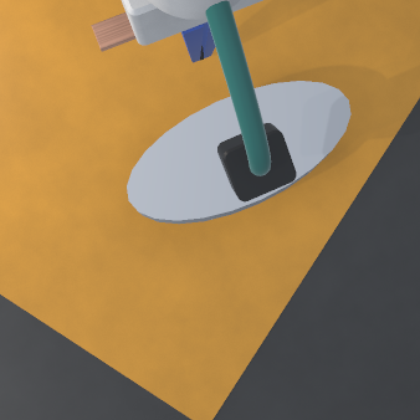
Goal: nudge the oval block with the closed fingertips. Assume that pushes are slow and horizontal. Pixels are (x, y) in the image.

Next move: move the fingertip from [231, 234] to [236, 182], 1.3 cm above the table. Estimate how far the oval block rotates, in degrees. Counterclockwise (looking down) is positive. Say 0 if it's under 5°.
0
